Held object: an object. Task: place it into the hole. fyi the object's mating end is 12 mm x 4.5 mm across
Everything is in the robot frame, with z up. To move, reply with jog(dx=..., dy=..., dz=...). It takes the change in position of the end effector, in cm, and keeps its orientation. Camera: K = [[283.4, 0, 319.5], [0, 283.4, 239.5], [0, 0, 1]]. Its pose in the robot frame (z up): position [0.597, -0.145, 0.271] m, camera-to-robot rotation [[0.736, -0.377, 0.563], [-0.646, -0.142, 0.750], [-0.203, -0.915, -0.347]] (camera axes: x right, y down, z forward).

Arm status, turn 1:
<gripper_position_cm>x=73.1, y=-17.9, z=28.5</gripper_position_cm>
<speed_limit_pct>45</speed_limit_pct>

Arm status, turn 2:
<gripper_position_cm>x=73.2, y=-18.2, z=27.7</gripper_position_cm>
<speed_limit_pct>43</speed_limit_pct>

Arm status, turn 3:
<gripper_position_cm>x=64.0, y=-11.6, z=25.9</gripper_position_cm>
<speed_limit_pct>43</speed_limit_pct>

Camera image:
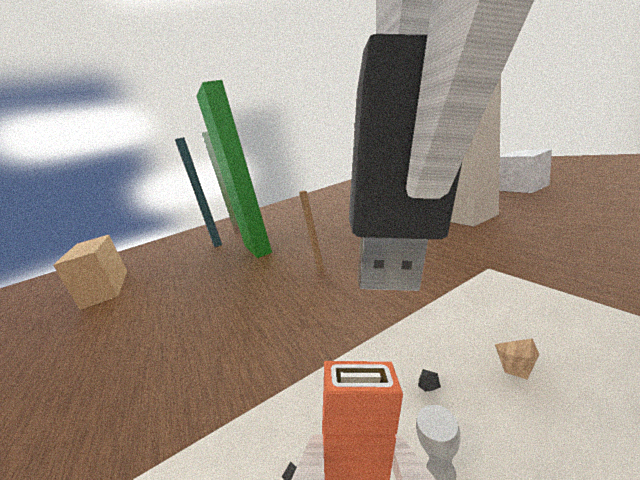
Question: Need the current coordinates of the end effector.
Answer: x=64.0, y=-11.6, z=25.9
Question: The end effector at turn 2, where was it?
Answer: x=73.2, y=-18.2, z=27.7
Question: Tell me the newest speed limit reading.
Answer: 43%
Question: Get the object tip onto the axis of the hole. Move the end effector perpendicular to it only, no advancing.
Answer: jog(dx=-0.1, dy=0.4, dz=0.1)
